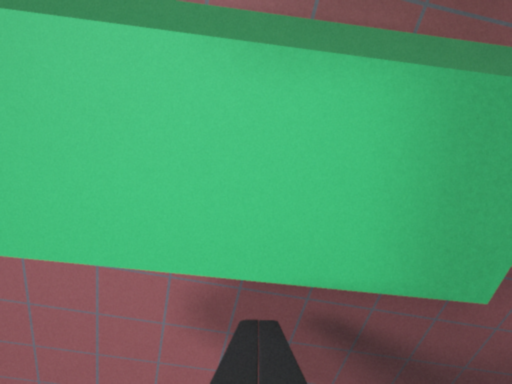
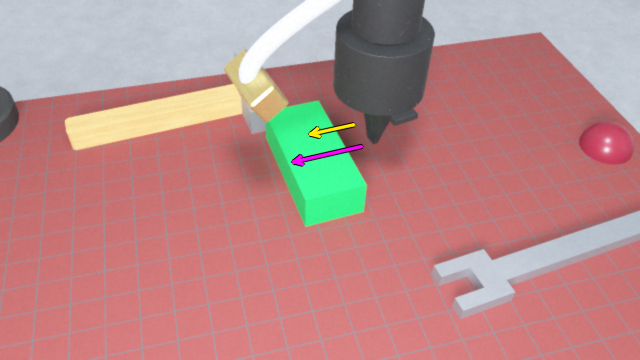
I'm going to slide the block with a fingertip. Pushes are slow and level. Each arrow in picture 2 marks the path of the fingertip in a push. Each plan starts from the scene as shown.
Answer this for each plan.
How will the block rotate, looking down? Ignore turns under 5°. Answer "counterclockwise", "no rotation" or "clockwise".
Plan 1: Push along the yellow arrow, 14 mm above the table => counterclockwise
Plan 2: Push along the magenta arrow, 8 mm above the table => counterclockwise
